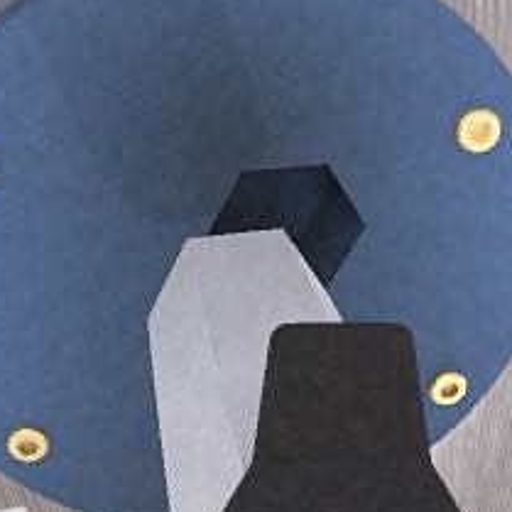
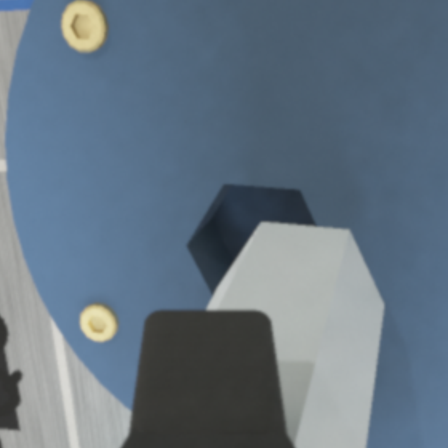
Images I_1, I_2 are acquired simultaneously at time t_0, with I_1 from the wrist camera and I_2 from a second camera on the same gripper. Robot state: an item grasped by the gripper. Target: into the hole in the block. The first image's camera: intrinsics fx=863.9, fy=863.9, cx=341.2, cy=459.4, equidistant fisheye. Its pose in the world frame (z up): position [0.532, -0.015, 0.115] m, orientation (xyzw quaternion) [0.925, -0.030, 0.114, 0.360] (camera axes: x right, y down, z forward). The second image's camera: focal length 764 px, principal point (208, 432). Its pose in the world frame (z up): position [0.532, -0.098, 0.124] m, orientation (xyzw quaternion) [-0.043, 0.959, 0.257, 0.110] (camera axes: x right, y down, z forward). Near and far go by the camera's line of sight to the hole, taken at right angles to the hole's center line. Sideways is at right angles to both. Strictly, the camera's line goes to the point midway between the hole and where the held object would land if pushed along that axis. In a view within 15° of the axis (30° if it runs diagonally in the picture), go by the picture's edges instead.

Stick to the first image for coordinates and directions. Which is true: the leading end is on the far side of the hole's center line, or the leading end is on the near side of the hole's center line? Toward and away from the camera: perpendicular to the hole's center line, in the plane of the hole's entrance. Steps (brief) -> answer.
The first image: leading end at (239, 305), hole at (285, 233)
The second image: leading end at (300, 293), hole at (257, 252)
Let g be the gap along the axis, d the offset away from the first image's camera, and s the offset to the right in the first image
s ≈ -8.0 mm
In the first image it looks 5.5 mm out along the axis: 0.48 g + 0.87 d + 0.06 s = 5.5
In the second image it looks 1.4 mm out along the axis: 0.33 g - 0.7 d + 0.64 s = 1.4
Solving: g = 15.8 mm, d = -1.9 mm
Answer: near side
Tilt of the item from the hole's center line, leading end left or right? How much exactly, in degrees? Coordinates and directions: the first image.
left, 2°
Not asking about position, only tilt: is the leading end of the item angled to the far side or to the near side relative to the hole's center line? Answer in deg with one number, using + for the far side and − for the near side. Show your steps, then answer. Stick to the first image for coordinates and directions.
Leading end at (239, 305)
10 mm back along its center line: (252, 347)
If it were straight, that would be at (252, 356)
The difference has a component of 8.3 px to the near side
At about 7.97 px/mm, that's 8.3 / 7.97 = 1.0 mm
Its tail end leans asin(1.0 / 10) = 6° that way, so its leading end points to the far side
Answer: 6
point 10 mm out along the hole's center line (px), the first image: (301, 271)
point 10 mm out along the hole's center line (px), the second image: (244, 274)
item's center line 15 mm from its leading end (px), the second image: (280, 353)
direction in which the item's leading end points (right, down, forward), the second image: [0.24, -0.57, 0.78]
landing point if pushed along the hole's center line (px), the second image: (314, 256)
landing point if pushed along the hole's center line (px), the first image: (222, 241)
